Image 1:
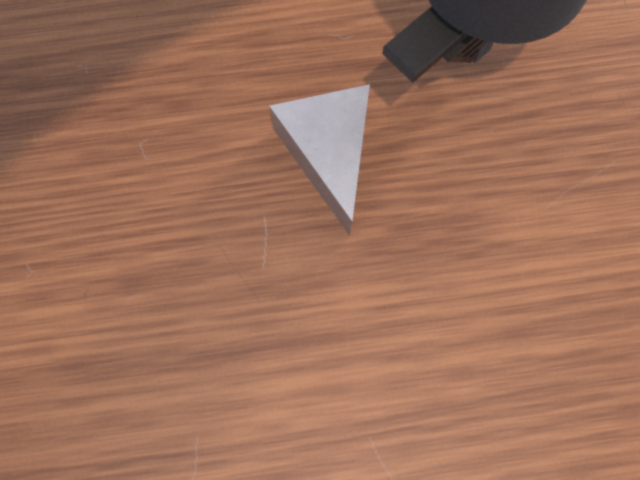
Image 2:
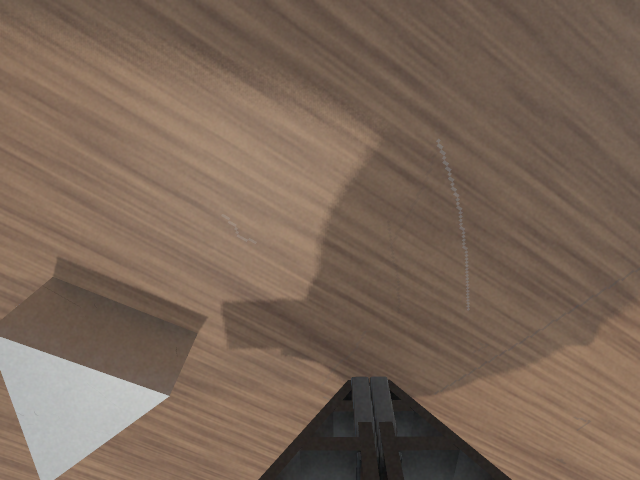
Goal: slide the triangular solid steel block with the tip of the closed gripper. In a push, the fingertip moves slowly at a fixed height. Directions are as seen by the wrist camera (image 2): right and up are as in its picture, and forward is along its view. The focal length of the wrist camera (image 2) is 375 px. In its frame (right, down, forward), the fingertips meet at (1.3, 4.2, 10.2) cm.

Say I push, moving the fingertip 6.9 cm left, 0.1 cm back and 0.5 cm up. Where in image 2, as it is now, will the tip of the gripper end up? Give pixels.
(111, 377)

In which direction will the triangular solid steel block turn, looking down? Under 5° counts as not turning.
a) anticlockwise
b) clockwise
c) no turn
a
